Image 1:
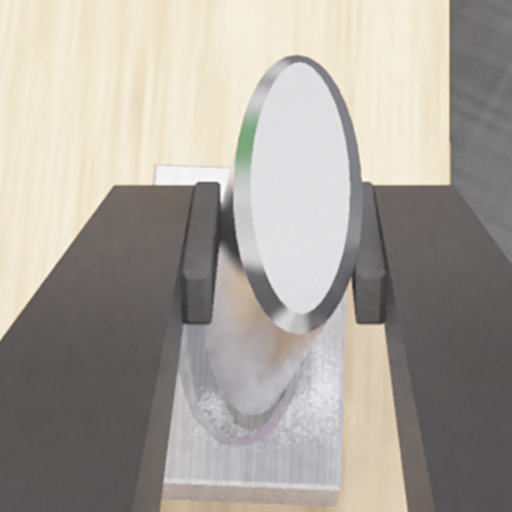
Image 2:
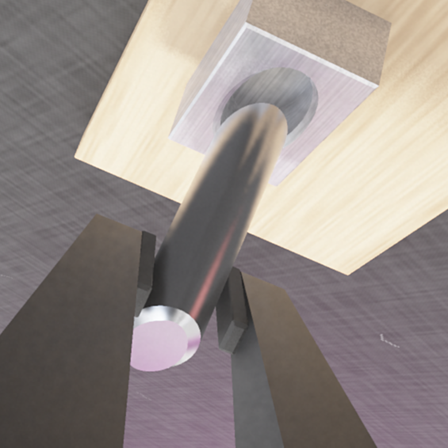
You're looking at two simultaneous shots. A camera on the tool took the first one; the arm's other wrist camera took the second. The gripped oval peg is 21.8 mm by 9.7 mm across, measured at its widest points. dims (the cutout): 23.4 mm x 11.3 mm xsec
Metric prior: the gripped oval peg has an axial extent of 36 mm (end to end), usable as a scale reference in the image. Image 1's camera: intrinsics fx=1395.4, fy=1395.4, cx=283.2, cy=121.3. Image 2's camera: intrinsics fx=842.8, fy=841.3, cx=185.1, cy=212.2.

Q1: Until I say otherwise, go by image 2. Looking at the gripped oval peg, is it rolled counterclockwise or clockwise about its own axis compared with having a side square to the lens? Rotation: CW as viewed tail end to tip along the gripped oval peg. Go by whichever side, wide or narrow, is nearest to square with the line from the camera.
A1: clockwise
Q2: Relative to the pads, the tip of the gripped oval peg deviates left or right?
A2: right
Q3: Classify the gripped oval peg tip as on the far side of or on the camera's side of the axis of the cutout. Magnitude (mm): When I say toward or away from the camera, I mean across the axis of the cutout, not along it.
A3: 0 mm
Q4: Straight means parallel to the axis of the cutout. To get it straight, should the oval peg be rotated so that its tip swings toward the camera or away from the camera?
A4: Toward the camera
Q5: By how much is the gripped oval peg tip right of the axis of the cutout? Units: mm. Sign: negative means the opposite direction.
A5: -1
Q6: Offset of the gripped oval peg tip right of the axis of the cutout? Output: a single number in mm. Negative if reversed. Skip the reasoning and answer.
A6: -1
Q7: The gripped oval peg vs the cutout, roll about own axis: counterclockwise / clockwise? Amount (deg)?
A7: counterclockwise, 2°
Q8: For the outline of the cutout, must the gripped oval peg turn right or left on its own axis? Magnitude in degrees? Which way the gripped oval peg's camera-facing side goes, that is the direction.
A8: right, 2°
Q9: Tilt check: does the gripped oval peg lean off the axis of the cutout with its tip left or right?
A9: right
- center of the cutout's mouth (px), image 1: (242, 318)
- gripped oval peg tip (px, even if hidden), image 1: (251, 304)
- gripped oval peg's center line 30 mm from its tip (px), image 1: (289, 209)
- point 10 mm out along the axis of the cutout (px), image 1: (239, 291)
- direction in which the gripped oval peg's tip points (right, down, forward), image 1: [-0.12, 0.36, 0.92]
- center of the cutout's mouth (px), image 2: (262, 116)
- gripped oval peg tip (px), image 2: (249, 139)
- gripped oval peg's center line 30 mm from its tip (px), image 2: (172, 306)
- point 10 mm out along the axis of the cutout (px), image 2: (247, 169)
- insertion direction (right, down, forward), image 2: [0.26, -0.83, 0.49]
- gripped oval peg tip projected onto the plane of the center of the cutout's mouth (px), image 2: (256, 114)
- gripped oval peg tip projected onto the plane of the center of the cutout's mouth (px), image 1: (253, 317)
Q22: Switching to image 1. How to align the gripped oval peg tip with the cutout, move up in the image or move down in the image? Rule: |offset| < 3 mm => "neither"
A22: neither
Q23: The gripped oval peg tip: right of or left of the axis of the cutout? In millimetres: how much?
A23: right, 1 mm
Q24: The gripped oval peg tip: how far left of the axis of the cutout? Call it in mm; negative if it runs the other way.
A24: -1
